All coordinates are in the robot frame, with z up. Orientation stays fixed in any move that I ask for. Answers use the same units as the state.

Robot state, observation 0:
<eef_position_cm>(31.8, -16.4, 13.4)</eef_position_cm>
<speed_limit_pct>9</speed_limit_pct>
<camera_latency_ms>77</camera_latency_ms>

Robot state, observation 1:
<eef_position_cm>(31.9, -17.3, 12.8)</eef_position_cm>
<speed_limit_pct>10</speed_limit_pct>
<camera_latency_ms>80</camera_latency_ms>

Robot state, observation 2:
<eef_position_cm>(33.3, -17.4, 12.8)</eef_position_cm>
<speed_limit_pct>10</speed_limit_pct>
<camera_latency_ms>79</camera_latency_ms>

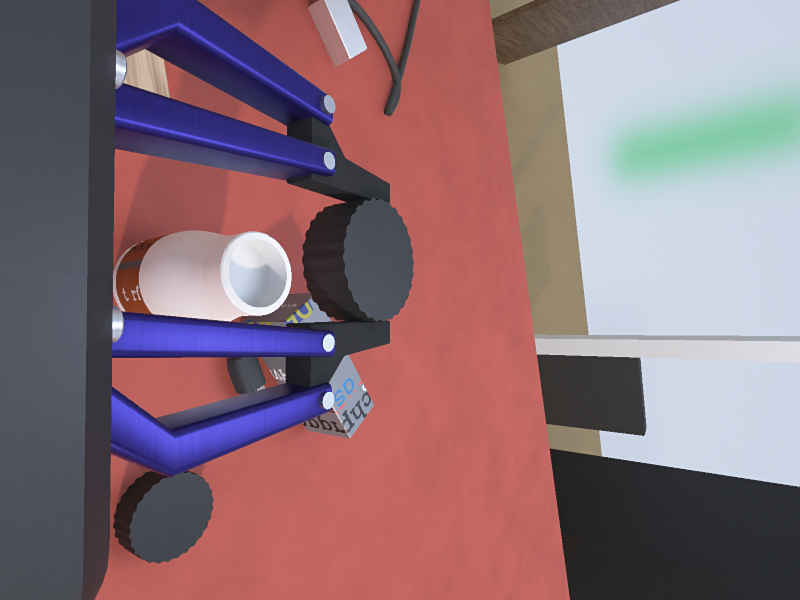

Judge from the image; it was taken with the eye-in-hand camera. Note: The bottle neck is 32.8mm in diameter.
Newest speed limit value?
10%

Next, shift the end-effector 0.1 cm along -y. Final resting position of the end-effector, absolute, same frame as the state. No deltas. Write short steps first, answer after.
Now at (33.3, -17.4, 12.8)
Move by (0.0, -0.1, 0.0)
x: 33.3 + 0.0 = 33.3
y: -17.4 - 0.1 = -17.5
z: 12.8 + 0.0 = 12.8
Answer: (33.3, -17.5, 12.8)

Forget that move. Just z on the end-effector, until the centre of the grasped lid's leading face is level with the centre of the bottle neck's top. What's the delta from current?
(0.0, 0.0, -4.5)
